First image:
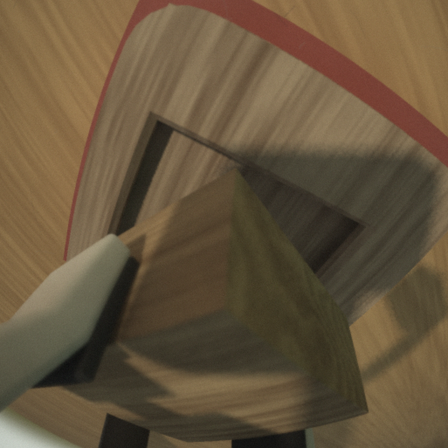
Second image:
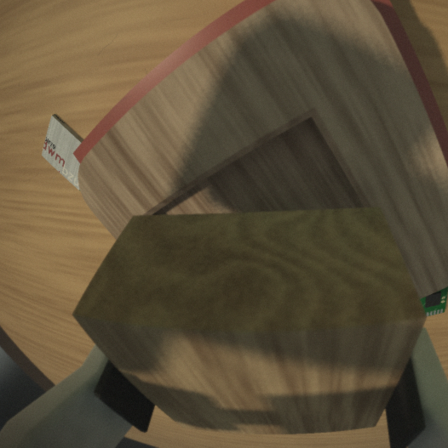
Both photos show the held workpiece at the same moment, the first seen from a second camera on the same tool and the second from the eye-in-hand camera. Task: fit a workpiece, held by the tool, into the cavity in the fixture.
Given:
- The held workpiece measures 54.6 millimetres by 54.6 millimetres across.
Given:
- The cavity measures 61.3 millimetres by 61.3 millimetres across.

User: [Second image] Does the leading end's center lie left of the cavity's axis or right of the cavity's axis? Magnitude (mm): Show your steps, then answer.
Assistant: Leading end at x=264, y=298, cavity at x=273, y=260
Gap along the axis ≈ 14.3 mm
Pushed straight in, it lands at x=270, y=262
Its miss has a component of 3.2 px left
Scale that way ≈ 3.39 px/mm
Offset = 3.2 / 3.39 = 0.9 mm
So: Left, 0.9 mm
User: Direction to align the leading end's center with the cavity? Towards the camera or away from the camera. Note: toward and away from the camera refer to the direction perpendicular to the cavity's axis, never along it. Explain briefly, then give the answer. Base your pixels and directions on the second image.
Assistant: The second image: leading end at x=264, y=298, cavity at x=273, y=260
The first image: leading end at x=206, y=301, cavity at x=217, y=264
Let g be the gap along the axis, d the offset away from the second image's camera, and s the offset to the right in the second image
s ≈ -0.9 mm
In the second image it looks 10.4 mm out along the axis: 0.68 g + 0.74 d + 0.01 s = 10.4
In the first image it looks -1.3 mm across the axis (right is positive): -0.87 d + 0.49 s = -1.3
Solving: g = 14.2 mm, d = 1.0 mm
So: Towards
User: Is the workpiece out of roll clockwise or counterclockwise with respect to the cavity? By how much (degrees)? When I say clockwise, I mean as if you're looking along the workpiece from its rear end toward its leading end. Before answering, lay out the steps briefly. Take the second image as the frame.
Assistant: Across its leading end, its midline runs from x=168, y=297 to x=368, y=292
Matched to the cavity, that would run from x=193, y=325 to x=359, y=257
So it's rolled about 29° clockwise
So: Clockwise, 29°
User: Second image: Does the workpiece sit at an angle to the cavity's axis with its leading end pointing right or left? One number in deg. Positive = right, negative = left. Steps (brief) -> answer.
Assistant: Leading end at x=264, y=298
20 mm back along its center line: x=260, y=366
If it were straight, that would be at x=254, y=365
The difference has a component of 6.0 px right
At about 4.62 px/mm, that's 6.0 / 4.62 = 1.3 mm
Its rear end leans asin(1.3 / 20) = 4° that way, so its leading end points left
So: -4
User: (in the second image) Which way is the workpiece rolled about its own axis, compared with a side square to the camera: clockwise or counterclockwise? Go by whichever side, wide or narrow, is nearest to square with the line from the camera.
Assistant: Counterclockwise
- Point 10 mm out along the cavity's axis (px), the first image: x=213, y=290
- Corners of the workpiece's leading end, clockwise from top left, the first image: x=64, y=269, x=235, y=167, x=346, y=316, x=194, y=363
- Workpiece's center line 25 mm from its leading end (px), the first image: x=197, y=394
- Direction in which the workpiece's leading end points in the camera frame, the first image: [-0.04, -0.55, 0.83]
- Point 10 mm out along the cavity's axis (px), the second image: x=269, y=285
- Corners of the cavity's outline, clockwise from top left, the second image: x=138, y=225, x=311, y=118, x=406, y=284, x=255, y=337
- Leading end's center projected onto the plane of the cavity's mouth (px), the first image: x=212, y=263
